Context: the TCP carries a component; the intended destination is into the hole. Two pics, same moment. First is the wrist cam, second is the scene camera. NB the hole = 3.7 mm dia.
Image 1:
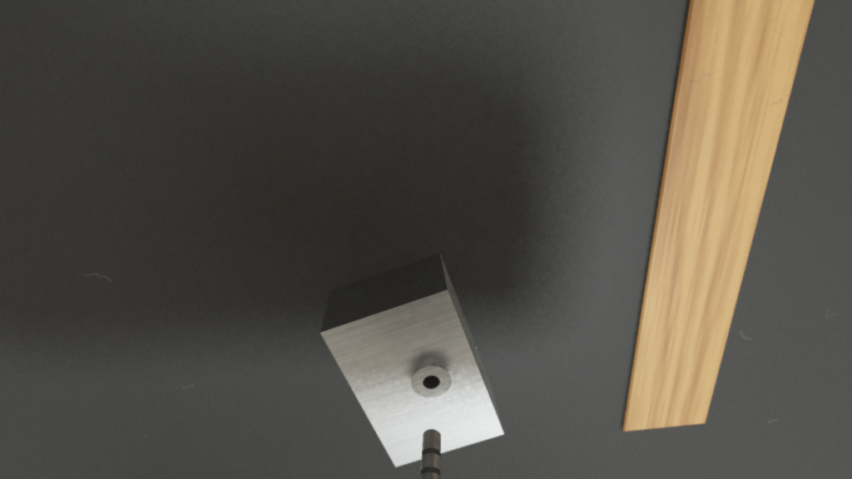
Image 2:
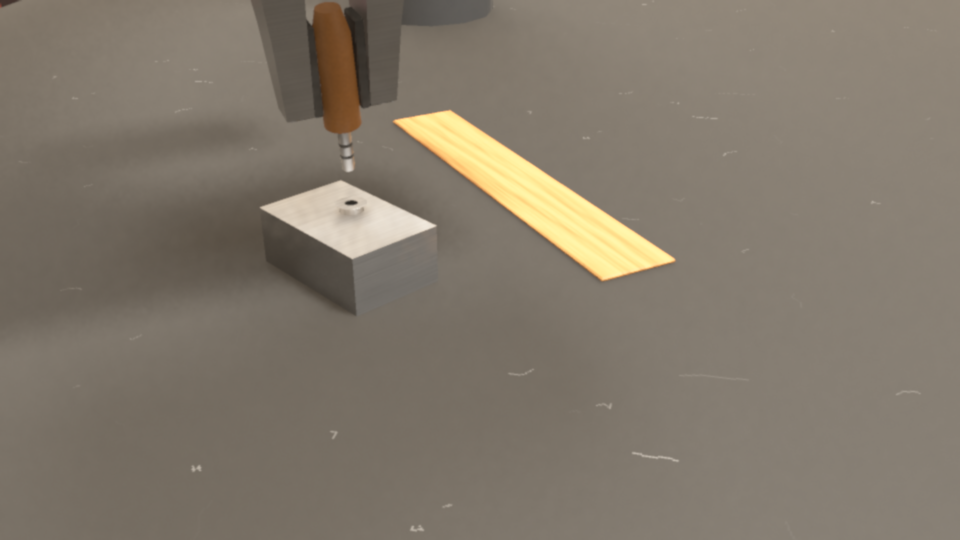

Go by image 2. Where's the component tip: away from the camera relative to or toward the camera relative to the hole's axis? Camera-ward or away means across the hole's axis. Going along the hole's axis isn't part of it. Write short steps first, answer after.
Image 2: leading end at [348, 169], hole at [351, 203]
Image 1: leading end at [431, 432], hole at [431, 382]
Let g be the gap along the axis, d the offset away from image 2's camera, and s the offset to the right in image 2
s ≈ 0.0 mm
In image 2 it looks 8.9 mm out along the axis: 0.91 g + 0.41 d = 8.9
In image 1 it looks 9.2 mm out along the axis: 0.67 g - 0.69 d + 0.25 s = 9.2
Solving: g = 11.0 mm, d = -2.7 mm
Answer: Toward
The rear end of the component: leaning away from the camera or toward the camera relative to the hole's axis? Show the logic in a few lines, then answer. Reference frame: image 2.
If it were straight, the component would be seen about 68° from end-on
It's seen about 57° from end-on
Its rear end leans 68 - 57 = 11° toward the camera, so its leading end points away from the camera
Answer: Toward
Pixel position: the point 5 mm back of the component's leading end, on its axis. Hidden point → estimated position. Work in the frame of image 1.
[431, 457]
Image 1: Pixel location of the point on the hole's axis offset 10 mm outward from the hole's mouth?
[435, 418]
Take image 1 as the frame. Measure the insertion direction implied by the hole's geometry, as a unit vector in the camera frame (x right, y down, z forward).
[-0.06, -0.41, 0.91]
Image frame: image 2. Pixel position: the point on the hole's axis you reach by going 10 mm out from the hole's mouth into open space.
[348, 168]
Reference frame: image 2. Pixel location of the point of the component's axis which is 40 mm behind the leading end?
[330, 30]
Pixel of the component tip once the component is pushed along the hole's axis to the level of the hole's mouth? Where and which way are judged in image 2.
[351, 207]
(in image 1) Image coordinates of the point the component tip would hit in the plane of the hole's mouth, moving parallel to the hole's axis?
[428, 391]
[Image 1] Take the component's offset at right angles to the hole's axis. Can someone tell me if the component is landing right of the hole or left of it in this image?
It's landing left of it.
